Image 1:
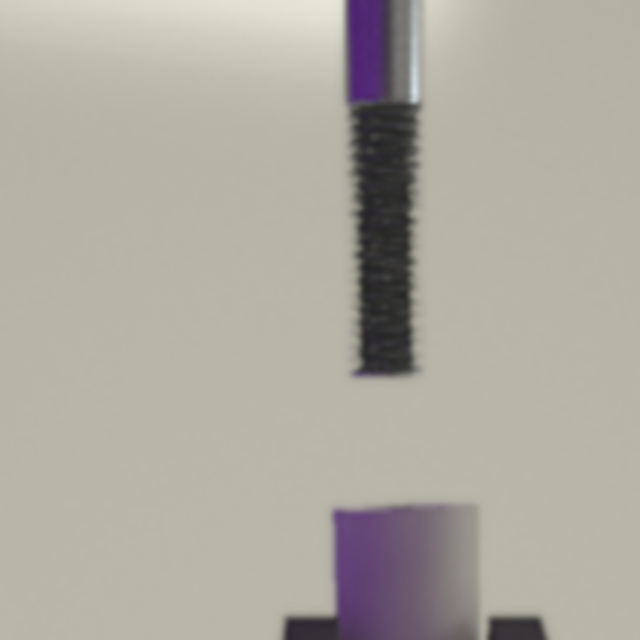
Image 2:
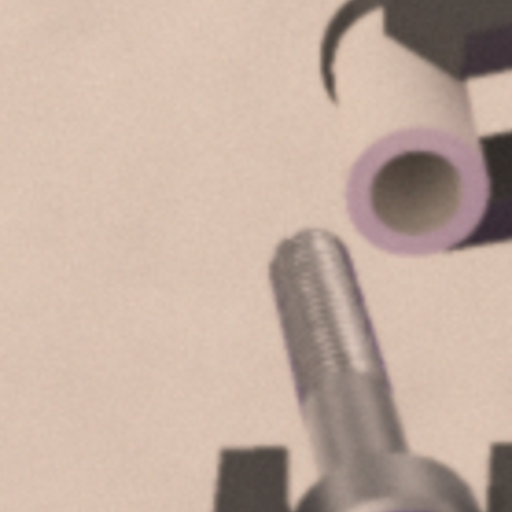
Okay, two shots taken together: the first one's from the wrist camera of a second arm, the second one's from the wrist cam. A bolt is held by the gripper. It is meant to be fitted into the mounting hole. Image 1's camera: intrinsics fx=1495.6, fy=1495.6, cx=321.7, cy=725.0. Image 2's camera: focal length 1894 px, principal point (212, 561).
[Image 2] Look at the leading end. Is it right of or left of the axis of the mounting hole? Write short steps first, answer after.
Leading end at (308, 263), mounting hole at (416, 193)
Gap along the axis ≈ 12.7 mm
Pushed straight in, it lands at (305, 202)
Its miss has a component of 111.1 px left
Scale that way ≈ 10.08 px/mm
Offset = 111.1 / 10.08 = 11.0 mm
Answer: Left
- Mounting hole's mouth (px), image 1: (405, 506)
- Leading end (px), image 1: (385, 376)
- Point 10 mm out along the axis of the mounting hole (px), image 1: (404, 400)
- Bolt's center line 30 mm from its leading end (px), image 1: (383, 56)
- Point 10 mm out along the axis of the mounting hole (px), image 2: (423, 241)
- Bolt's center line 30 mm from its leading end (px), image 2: (357, 438)
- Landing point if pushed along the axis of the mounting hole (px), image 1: (388, 503)
